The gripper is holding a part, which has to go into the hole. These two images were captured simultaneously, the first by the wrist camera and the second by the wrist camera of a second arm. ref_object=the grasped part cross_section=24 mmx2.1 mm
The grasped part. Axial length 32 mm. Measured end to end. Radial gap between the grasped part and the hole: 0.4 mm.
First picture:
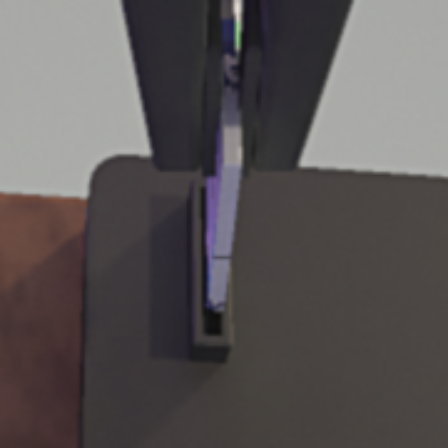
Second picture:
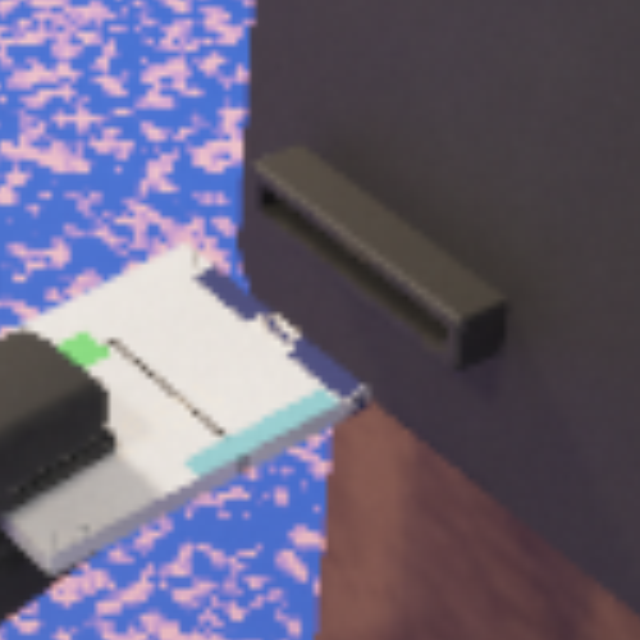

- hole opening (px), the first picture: [211, 259]
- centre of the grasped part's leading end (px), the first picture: [214, 233]
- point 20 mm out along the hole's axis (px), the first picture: [233, 176]
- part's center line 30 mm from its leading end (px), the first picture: [228, 88]
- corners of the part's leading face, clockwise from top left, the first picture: [205, 160], [220, 160], [223, 310], [208, 309]
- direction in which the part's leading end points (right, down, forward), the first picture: [-0.03, 0.37, 0.93]
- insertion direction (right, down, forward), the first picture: [-0.12, 0.36, 0.92]
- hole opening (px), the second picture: [350, 266]
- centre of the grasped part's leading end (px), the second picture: [276, 322]
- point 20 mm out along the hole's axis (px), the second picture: [162, 345]
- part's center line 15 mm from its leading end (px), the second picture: [132, 396]
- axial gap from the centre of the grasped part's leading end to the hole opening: 9 mm
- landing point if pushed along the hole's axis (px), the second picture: [363, 285]
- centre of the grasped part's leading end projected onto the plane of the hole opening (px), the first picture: [205, 270]

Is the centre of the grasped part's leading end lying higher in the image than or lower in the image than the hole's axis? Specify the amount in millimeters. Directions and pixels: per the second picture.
lower, 2 mm

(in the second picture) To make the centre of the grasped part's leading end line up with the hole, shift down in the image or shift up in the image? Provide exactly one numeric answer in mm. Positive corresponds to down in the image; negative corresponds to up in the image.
-2

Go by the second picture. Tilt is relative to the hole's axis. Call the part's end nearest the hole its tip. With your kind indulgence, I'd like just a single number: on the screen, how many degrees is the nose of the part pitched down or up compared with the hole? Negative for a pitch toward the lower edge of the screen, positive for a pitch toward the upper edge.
+4°

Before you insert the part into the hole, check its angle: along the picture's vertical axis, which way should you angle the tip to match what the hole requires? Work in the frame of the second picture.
Down

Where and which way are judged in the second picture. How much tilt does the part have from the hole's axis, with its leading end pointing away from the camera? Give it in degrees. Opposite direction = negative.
-4

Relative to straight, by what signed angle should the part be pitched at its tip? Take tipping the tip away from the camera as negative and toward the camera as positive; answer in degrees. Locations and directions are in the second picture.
-4°

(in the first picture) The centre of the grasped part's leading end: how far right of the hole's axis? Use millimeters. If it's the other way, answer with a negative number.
-1

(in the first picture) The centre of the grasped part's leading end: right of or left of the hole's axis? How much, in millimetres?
left, 1 mm
